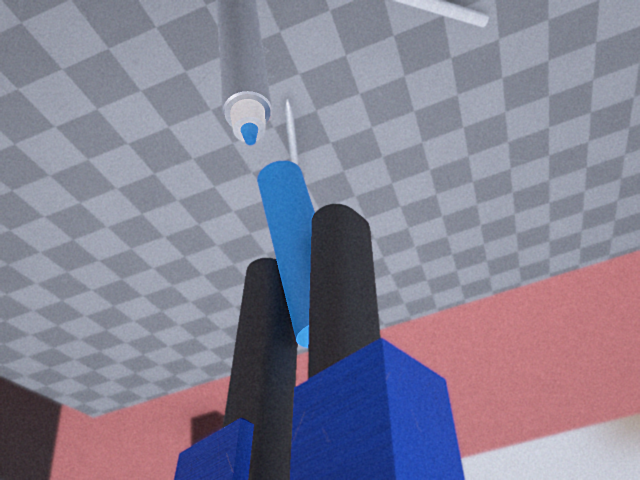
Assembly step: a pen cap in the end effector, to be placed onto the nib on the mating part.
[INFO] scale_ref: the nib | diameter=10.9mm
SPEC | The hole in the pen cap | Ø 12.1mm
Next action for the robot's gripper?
Swing the pen cap's rear end 6° to the left, pivoting on its leading end. Shift the pen cap 7.5 mm to the left and 15.1 mm toward the viewer. Then guide it straight on.
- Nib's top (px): [250, 141]
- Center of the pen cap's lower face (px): [279, 176]
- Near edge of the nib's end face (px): [249, 137]
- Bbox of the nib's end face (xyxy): [245, 137, 256, 145]
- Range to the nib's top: 16.2 cm
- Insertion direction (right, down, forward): [-0.15, -0.77, 0.62]

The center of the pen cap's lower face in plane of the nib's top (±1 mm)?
Yes
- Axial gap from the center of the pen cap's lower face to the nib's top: 0.8 mm
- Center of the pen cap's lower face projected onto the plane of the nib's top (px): [279, 175]
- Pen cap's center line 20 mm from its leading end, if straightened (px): [286, 223]
